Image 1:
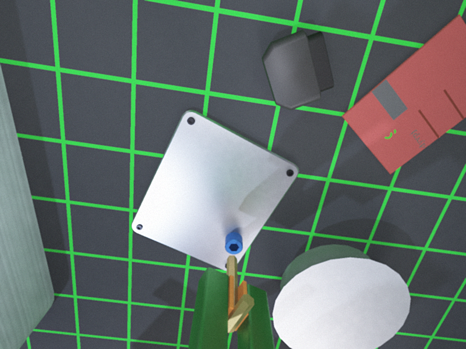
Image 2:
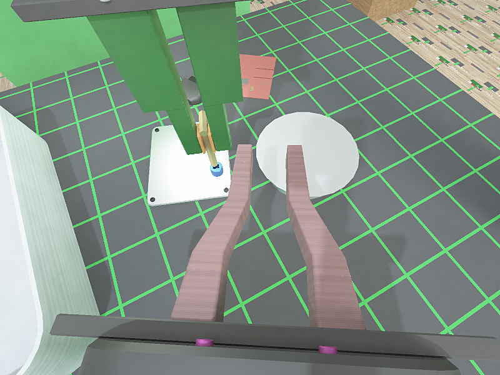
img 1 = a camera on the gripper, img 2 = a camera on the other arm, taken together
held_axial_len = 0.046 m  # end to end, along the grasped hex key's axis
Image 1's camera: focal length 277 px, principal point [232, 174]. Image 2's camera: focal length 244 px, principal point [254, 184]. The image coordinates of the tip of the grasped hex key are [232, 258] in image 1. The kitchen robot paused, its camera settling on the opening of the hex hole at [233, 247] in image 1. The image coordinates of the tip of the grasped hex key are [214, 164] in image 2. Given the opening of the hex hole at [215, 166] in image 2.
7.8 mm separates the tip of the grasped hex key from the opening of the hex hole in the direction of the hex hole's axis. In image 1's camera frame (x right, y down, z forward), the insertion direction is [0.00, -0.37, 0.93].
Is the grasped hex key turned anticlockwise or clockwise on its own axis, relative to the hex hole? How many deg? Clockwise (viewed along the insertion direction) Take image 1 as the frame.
Can't tell exactly from this view: probably between 7° clockwise and 22° anticlockwise. A closer look or another angle would help.

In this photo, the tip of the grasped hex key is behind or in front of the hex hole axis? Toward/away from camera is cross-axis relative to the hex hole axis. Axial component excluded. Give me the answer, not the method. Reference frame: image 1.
Behind

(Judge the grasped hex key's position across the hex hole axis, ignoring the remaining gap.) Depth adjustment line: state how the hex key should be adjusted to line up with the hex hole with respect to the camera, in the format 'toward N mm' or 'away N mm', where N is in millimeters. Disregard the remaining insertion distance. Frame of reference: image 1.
toward 2.0 mm

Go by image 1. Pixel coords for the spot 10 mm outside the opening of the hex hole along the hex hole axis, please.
[234, 258]

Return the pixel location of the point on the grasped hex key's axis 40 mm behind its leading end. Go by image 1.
[231, 316]

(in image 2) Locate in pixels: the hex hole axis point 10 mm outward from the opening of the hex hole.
[213, 160]

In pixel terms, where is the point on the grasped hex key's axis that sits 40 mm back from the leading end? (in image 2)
[204, 133]

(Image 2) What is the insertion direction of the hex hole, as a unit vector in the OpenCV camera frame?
[0.02, 0.45, 0.89]

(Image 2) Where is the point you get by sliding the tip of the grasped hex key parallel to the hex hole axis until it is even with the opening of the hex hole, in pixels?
[216, 168]

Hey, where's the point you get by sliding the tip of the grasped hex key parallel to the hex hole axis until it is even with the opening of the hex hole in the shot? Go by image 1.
[232, 250]

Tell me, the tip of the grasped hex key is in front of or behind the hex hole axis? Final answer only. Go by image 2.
In front

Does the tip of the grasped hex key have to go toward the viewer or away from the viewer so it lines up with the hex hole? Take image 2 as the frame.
Away
